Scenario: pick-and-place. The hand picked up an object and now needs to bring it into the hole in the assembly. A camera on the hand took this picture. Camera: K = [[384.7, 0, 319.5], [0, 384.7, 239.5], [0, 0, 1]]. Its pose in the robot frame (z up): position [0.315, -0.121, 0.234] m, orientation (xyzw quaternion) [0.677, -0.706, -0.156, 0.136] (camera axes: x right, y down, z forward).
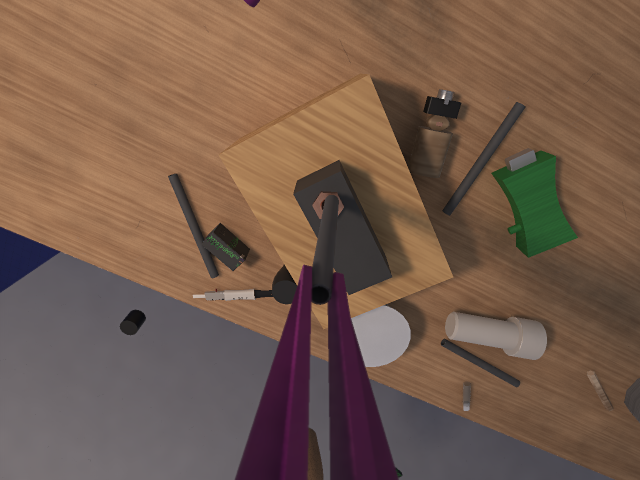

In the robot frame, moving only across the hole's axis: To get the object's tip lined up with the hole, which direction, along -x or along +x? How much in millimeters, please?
-x, 5.6 mm

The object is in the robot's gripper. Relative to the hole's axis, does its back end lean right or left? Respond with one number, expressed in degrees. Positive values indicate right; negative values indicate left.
-3

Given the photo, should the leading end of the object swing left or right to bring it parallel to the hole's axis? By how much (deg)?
Left, 3°

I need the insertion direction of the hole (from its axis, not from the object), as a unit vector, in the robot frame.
[0.00, 0.00, -1.00]

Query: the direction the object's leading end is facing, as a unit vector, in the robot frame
[-0.01, -0.05, -1.00]

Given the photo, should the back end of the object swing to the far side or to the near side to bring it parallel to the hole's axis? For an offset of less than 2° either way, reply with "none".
none

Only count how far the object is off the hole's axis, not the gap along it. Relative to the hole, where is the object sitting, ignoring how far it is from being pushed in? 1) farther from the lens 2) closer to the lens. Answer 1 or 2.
2

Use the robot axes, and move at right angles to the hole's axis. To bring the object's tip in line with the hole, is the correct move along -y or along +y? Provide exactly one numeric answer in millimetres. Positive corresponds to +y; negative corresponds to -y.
2.2
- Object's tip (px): x=331, y=201
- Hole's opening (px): x=328, y=206
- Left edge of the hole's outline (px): x=321, y=206
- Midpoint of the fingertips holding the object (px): x=320, y=276
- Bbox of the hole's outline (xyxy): [321, 199, 335, 213]
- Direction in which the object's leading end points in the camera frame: [0.07, -0.40, 0.92]
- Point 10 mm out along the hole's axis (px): x=328, y=212
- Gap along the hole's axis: 8.5 mm
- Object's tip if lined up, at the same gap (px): x=328, y=211
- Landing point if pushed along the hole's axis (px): x=331, y=196
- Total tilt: 3°
